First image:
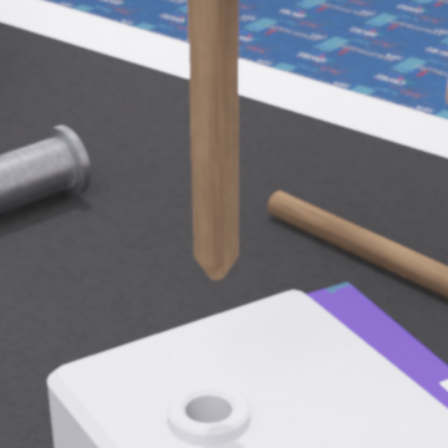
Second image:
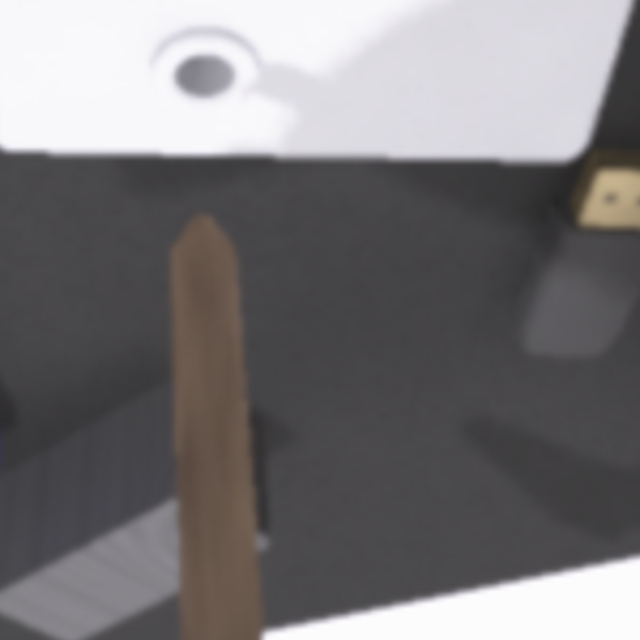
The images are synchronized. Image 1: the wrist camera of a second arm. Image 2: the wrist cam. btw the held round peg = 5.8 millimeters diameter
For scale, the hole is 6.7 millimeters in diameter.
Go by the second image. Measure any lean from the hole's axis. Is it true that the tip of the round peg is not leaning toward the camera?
No
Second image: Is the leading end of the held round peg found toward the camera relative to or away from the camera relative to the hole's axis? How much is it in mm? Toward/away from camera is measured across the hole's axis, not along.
2 mm toward
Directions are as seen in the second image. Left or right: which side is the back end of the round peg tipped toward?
Right
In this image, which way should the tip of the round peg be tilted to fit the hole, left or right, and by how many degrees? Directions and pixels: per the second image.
Right, 2 degrees
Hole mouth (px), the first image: (208, 406)
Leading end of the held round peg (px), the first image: (216, 275)
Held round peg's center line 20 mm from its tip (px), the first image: (214, 139)
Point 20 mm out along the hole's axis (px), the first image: (206, 283)
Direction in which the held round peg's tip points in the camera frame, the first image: [0.01, 0.81, 0.59]
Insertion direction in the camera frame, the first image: [0.00, 0.84, 0.55]
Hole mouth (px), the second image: (204, 79)
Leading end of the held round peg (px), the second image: (201, 222)
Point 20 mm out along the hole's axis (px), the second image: (205, 232)
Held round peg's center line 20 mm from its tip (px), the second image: (211, 427)
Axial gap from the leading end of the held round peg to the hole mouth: 20 mm
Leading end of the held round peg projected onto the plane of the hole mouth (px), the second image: (200, 66)
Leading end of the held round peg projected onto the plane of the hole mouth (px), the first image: (217, 400)
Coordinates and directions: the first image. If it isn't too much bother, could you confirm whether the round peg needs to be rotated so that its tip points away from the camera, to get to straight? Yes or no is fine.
No
